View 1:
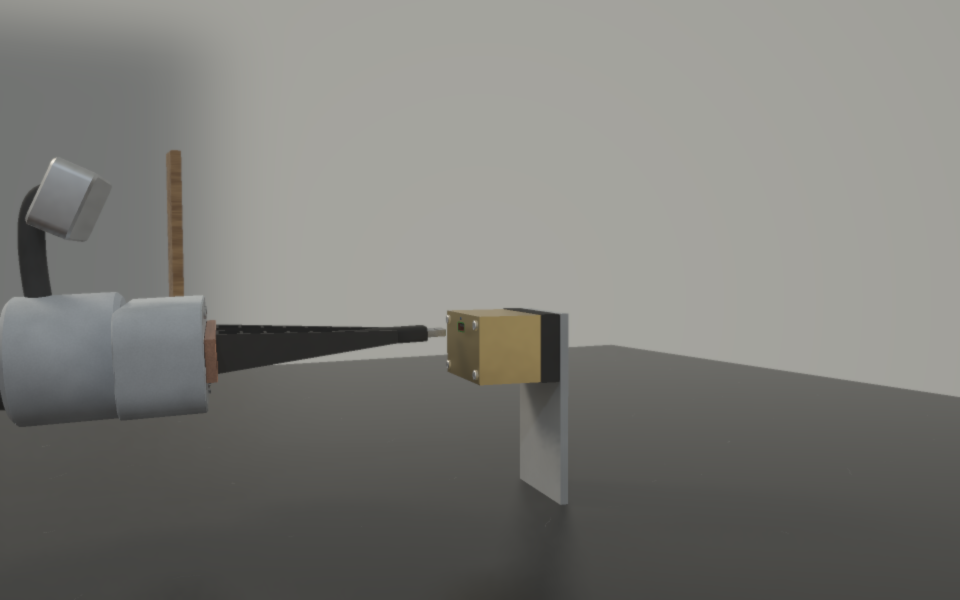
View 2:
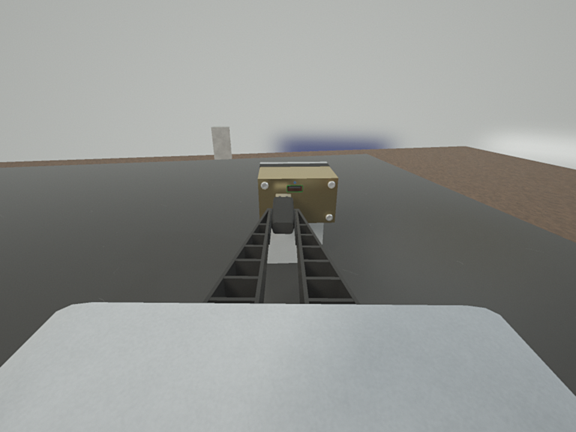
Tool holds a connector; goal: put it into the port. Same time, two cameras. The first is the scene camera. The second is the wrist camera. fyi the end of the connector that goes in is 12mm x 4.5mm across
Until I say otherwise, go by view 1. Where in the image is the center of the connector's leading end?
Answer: (443, 331)
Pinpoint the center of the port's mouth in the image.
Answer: (461, 326)
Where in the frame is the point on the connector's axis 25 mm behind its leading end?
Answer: (405, 334)
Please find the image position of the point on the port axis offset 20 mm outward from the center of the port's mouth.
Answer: (430, 327)
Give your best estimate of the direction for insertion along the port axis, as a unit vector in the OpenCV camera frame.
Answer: [0.95, -0.02, 0.33]
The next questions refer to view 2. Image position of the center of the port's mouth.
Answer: (294, 188)
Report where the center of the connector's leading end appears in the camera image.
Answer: (283, 196)
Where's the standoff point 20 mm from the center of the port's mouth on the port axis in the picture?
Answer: (296, 196)
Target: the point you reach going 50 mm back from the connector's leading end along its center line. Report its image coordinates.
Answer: (282, 226)
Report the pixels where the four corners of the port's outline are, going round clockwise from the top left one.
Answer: (287, 185), (302, 185), (302, 191), (287, 191)
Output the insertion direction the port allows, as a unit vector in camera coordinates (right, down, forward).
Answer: [-0.05, -0.41, 0.91]
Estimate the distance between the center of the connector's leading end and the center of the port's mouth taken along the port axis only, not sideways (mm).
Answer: 9 mm
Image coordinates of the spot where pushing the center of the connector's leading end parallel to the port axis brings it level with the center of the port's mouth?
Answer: (283, 192)
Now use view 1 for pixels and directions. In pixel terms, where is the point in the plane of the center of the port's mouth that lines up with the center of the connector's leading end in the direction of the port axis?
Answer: (456, 331)
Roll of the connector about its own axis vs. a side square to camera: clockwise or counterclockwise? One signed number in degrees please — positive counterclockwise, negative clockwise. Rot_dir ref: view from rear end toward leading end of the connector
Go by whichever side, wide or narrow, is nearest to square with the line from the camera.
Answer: -7
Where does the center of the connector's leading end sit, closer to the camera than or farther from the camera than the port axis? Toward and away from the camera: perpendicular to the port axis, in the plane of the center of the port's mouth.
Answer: farther
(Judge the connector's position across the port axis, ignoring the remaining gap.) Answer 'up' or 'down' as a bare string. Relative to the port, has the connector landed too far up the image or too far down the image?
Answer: down
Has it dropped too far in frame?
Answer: Yes
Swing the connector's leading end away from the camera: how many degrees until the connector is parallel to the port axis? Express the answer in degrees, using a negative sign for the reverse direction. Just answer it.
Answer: 2
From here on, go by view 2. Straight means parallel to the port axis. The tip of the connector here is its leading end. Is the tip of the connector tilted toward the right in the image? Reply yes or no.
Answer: yes
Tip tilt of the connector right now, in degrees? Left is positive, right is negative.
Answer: -3°
